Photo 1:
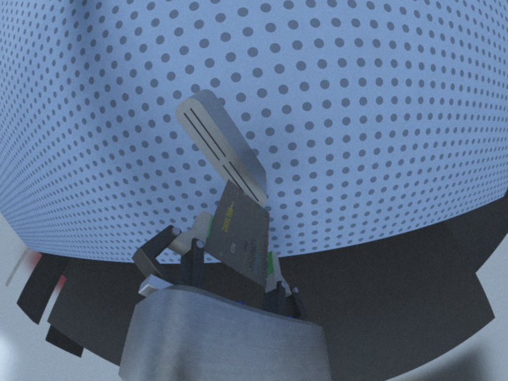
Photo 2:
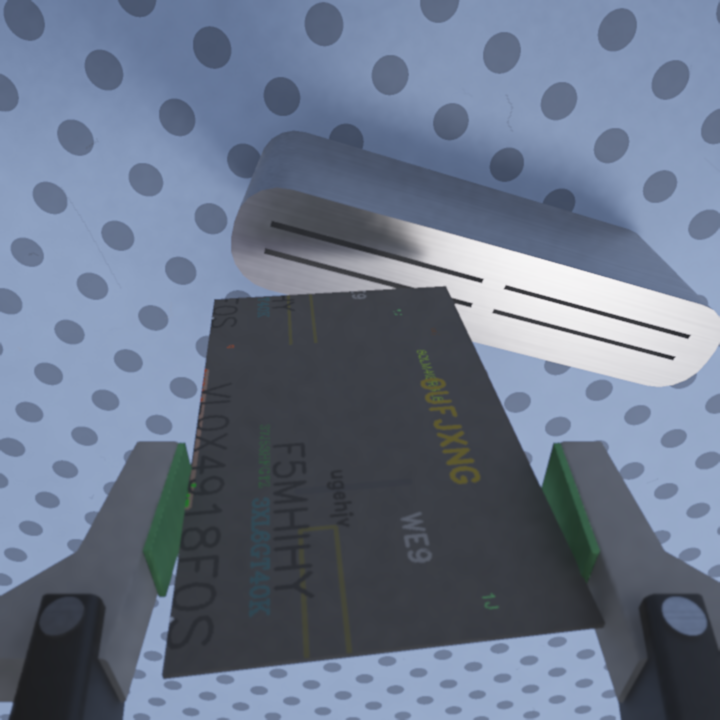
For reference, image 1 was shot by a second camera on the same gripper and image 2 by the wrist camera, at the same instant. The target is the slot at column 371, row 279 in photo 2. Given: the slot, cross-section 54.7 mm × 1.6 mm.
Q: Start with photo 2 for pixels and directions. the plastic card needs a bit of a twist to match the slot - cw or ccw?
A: cw
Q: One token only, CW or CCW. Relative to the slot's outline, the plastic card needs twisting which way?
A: CW
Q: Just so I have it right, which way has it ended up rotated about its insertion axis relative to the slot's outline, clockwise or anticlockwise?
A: Anticlockwise
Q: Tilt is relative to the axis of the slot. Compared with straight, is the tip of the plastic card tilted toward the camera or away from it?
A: The tip is tilted 2° toward the camera.
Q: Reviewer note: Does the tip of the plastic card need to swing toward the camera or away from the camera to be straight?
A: The tip needs to swing 2° away from the camera.
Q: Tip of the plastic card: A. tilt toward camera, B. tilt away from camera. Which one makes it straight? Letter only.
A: B
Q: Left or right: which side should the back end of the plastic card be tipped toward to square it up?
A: Left
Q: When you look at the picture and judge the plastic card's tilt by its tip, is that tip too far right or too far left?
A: The tip is too far left.
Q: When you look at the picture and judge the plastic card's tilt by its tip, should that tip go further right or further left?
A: The tip should go further right.
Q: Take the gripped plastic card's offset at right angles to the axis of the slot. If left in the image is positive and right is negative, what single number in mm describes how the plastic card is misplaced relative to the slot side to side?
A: +9.5 mm
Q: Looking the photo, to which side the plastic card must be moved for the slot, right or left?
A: Right
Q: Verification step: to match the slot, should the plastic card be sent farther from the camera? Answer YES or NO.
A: YES
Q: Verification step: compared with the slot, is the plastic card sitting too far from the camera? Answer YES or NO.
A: NO
